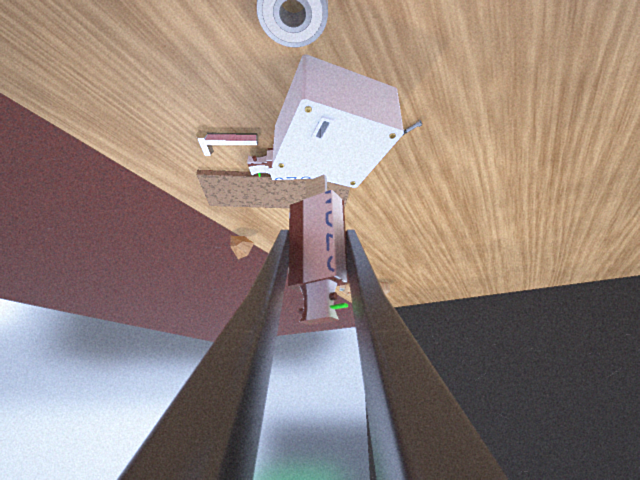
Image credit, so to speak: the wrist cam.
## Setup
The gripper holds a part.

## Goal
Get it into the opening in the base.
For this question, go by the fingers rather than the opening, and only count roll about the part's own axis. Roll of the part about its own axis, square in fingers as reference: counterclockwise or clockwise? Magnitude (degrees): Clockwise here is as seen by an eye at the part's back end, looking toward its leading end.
counterclockwise, 32°
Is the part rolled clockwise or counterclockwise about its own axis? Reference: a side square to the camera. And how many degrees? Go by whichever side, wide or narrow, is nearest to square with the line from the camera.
counterclockwise, 32°
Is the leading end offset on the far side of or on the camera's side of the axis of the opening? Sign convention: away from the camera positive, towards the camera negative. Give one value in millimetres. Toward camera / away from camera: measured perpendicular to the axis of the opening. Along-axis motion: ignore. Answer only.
-2.5
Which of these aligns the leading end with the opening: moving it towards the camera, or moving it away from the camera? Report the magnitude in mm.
away, 2.5 mm
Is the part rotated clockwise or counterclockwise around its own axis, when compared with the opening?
clockwise
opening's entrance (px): (322, 130)
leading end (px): (315, 178)
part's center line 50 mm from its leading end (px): (317, 267)
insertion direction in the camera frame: [-0.01, -0.90, 0.44]
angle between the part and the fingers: 41°
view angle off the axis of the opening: 46°
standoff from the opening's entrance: 36.2 mm
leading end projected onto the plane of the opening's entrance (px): (315, 127)
